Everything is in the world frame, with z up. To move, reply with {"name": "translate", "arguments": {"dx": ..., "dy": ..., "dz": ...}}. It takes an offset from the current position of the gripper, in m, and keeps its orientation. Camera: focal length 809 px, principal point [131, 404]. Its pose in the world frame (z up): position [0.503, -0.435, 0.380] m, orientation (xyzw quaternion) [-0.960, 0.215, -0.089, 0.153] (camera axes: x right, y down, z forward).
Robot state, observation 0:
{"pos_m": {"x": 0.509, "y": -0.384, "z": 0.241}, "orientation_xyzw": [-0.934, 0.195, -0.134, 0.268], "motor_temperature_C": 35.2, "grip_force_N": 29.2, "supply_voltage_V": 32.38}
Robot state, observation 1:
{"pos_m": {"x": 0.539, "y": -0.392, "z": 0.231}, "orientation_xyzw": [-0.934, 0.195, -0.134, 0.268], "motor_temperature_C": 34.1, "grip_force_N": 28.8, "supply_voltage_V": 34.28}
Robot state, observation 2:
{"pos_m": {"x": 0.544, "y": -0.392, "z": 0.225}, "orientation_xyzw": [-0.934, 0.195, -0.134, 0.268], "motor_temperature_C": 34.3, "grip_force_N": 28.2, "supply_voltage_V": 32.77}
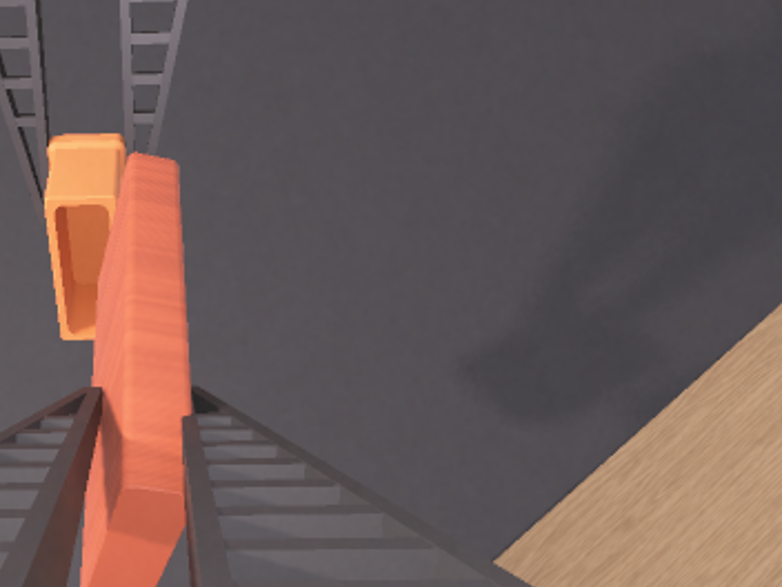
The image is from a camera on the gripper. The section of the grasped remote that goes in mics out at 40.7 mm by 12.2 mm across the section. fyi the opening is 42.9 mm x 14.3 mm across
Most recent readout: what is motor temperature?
34.3 C
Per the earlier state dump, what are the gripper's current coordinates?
{"x": 0.544, "y": -0.392, "z": 0.225}
